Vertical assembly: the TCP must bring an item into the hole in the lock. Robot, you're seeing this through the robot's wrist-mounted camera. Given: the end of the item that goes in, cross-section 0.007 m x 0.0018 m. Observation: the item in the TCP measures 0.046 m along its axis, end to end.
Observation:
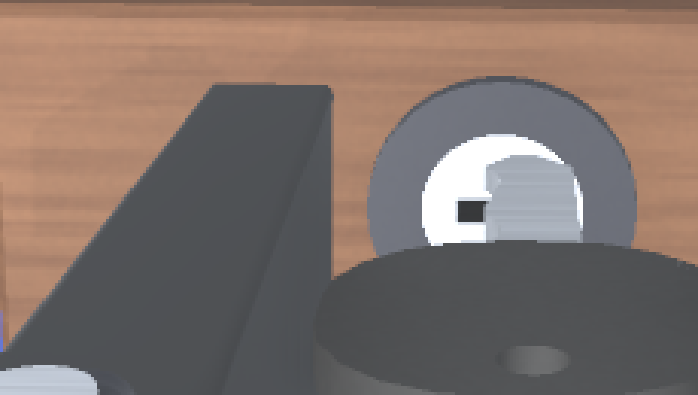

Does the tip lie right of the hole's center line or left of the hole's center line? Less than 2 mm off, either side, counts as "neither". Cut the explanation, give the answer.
neither
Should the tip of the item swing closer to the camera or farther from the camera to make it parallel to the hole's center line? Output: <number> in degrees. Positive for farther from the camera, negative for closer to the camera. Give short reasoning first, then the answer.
Tip at (524, 167)
30 mm back along its center line: (529, 309)
If it were straight, that would be at (505, 360)
The difference has a component of 51.4 px closer to the camera
At about 15.49 px/mm, that's 51.4 / 15.49 = 3.3 mm
Its back end leans asin(3.3 / 30) = 6° that way, so its tip points farther from the camera
So: -6
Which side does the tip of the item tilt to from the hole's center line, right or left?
left
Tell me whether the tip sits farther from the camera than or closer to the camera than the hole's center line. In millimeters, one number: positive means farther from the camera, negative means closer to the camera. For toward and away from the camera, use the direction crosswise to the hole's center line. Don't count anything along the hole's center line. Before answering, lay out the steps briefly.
Tip at (524, 167), hole at (502, 211)
Gap along the axis ≈ 6.8 mm
Pushed straight in, it lands at (527, 134)
Its miss has a component of 79.1 px closer to the camera
Scale that way ≈ 11.79 px/mm
Offset = 79.1 / 11.79 = 6.7 mm
So: -6.7
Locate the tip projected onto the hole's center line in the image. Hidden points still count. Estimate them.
(497, 247)
